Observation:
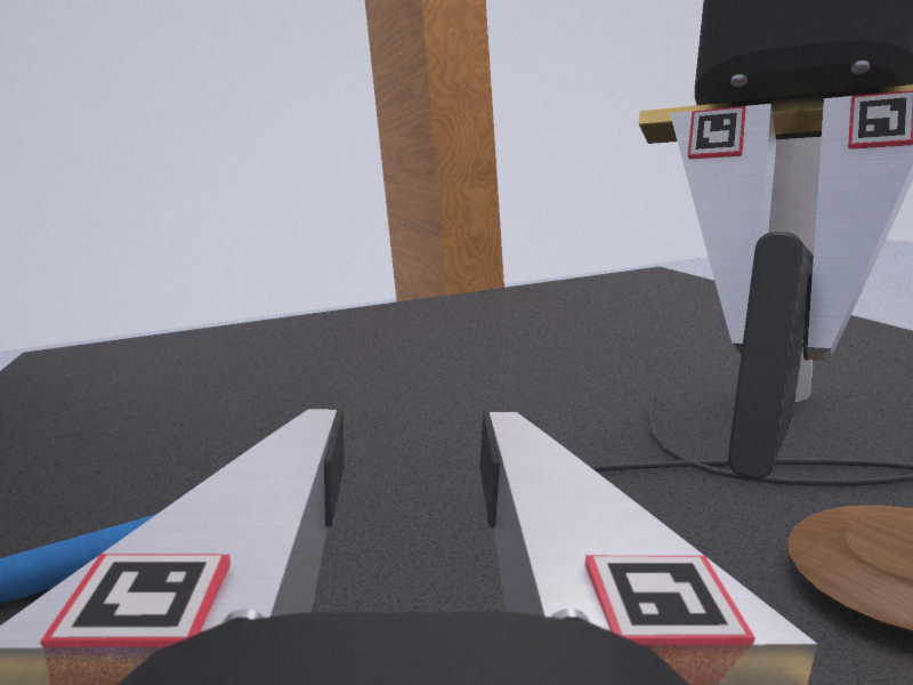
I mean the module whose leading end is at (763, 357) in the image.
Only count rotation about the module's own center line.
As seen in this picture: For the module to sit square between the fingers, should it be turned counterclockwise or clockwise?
Counterclockwise
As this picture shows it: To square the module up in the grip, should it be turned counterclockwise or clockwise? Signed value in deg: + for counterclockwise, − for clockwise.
4
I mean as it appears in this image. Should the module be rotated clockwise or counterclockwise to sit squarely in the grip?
Counterclockwise
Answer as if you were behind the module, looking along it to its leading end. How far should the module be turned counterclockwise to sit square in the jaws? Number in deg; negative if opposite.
-4
